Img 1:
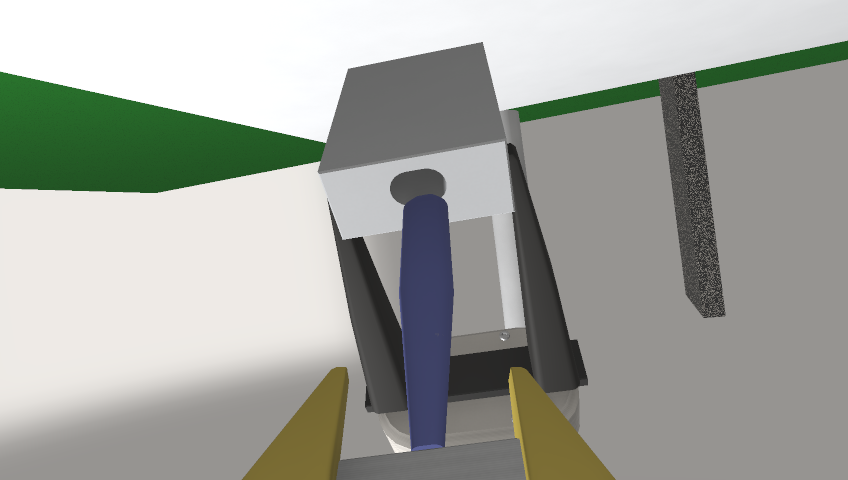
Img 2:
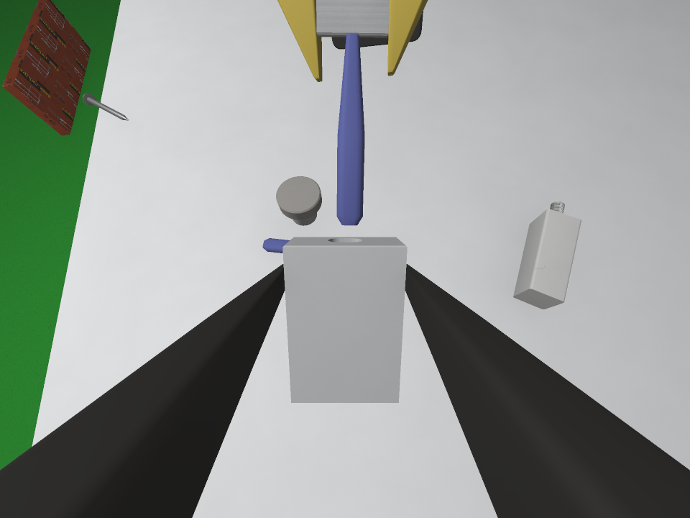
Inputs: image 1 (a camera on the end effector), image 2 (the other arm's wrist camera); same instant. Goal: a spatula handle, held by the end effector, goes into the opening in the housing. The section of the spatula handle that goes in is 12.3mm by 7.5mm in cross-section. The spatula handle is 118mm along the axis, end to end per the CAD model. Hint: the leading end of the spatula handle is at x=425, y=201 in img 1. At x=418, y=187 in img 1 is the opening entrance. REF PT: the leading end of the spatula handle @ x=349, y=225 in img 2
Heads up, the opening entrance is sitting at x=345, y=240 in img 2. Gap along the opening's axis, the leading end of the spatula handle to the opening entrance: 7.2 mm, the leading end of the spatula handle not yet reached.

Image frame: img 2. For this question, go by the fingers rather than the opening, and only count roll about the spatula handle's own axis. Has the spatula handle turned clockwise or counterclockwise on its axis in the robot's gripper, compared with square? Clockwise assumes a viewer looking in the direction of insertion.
Counterclockwise
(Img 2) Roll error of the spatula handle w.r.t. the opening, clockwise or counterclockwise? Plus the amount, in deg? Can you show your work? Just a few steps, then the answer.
Across its leading end, its midline runs from x=341, y=225 to x=357, y=225
Matched to the opening, that would run from x=341, y=225 to x=357, y=225
So it's rolled about 0°
So: 0°
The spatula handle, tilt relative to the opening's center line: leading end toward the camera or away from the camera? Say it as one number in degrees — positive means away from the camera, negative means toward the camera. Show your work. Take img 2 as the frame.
If it were straight, the spatula handle would be seen about 83° from end-on
It's seen about 86° from end-on
Its tail end leans 86 - 83 = 3° away from the camera, so its leading end points toward the camera
So: -3
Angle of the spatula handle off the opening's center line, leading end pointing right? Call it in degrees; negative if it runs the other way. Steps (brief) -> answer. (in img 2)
Leading end at x=349, y=225
50 mm back along its center line: x=351, y=110
If it were straight, that would be at x=350, y=108
The difference has a component of 1.5 px right
At about 2.31 px/mm, that's 1.5 / 2.31 = 0.6 mm
Its tail end leans asin(0.6 / 50) = 1° that way, so its leading end points left
So: -1
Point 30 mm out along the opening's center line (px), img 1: x=417, y=253
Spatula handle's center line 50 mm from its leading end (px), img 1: x=426, y=328
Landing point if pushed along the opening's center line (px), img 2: x=349, y=240
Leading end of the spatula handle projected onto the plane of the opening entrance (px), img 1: x=425, y=187
